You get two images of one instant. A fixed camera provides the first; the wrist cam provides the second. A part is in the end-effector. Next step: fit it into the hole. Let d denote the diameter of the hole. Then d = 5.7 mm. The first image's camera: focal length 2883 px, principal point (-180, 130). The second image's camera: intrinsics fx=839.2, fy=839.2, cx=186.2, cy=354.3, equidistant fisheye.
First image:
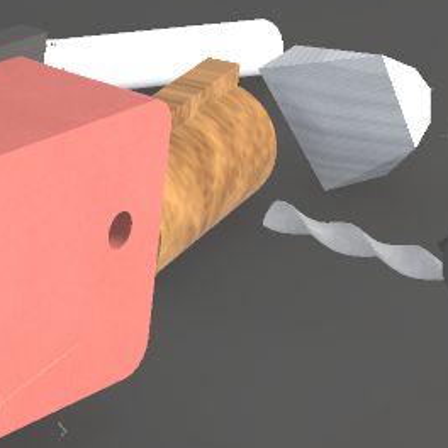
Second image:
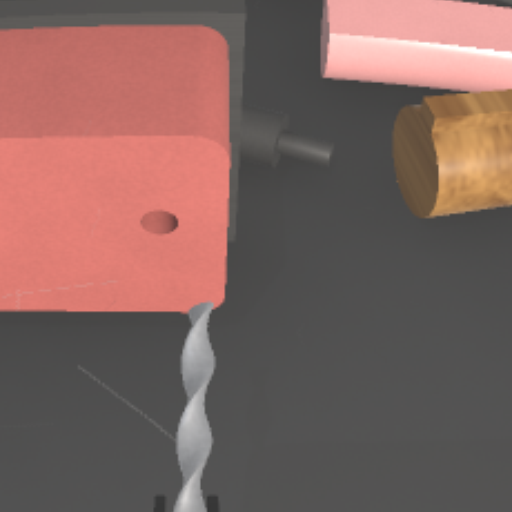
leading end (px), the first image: (270, 213)
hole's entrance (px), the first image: (120, 230)
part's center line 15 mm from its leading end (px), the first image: (363, 244)
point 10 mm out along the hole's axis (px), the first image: (178, 250)
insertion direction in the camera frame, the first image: [-0.75, -0.26, 0.61]
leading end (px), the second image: (200, 308)
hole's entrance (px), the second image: (159, 222)
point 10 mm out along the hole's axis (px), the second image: (156, 276)
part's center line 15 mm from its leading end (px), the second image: (195, 411)
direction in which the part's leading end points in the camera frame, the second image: [0.05, -0.86, 0.51]
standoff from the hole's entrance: 20.1 mm
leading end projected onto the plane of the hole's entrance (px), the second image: (203, 192)
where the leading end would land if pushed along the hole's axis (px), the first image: (151, 173)
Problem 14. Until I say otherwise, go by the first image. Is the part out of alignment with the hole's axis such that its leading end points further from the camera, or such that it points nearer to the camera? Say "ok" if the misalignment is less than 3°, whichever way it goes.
ok
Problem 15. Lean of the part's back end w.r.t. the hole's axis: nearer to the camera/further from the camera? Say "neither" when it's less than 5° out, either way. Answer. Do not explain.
neither
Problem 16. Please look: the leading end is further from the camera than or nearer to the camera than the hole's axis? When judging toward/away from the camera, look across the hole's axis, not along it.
further
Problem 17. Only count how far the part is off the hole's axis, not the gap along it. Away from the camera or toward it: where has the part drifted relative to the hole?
Away from it
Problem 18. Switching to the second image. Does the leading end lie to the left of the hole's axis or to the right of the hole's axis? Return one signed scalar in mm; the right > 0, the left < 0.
+6.2
